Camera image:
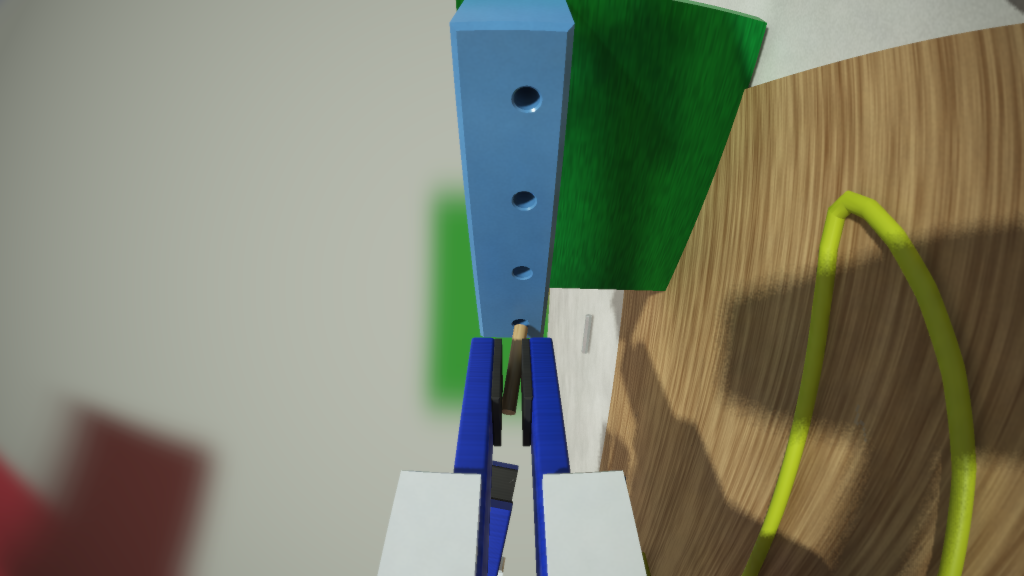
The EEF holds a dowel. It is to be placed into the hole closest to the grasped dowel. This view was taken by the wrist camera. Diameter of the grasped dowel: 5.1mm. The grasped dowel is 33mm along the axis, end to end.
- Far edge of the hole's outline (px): (520, 328)
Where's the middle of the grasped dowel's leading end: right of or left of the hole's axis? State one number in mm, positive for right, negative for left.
0
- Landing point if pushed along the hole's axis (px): (521, 324)
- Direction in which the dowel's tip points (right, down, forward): [0.14, -0.78, 0.60]
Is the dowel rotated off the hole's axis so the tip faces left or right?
Right
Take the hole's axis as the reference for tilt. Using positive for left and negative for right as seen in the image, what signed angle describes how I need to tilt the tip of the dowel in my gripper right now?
6°
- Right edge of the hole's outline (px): (528, 324)
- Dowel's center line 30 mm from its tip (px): (509, 403)
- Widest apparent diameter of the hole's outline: 16 px
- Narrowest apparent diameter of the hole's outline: 8 px
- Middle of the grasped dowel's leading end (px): (520, 328)
